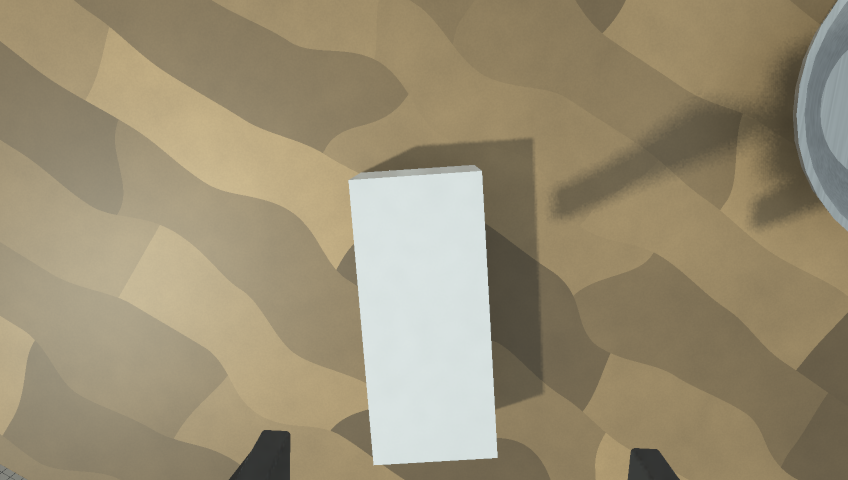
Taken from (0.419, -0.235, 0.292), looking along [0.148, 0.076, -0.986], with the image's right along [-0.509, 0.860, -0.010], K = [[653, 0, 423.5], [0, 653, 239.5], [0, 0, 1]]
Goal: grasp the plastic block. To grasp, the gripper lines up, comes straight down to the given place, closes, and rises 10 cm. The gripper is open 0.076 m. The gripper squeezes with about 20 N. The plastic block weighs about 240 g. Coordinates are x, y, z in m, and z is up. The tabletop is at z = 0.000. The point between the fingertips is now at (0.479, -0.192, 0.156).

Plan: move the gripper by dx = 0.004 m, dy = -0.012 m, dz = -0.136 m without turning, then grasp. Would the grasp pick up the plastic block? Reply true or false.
true
